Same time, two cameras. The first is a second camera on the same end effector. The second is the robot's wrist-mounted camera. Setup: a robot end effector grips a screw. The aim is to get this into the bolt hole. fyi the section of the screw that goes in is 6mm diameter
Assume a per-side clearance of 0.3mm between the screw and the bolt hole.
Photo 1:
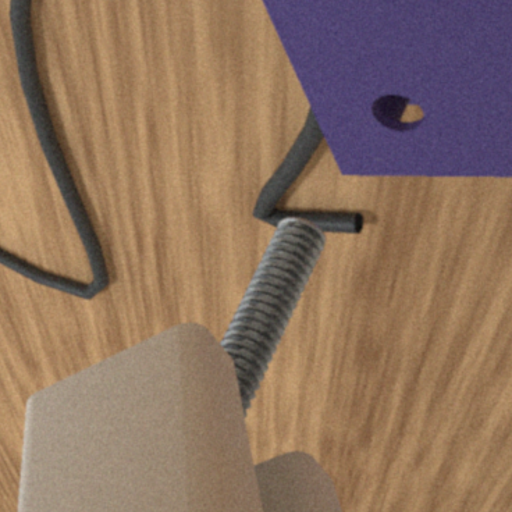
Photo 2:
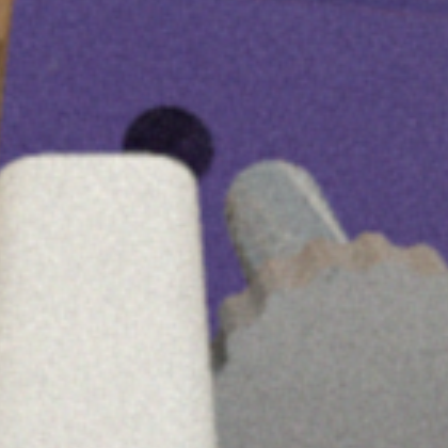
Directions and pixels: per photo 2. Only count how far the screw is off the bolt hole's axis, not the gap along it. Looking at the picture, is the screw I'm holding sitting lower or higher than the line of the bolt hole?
higher

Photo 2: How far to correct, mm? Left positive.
4.9 mm

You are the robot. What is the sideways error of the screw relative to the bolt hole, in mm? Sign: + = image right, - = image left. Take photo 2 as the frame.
+4.9 mm

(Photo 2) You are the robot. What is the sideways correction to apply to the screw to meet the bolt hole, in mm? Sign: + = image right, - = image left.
-4.9 mm
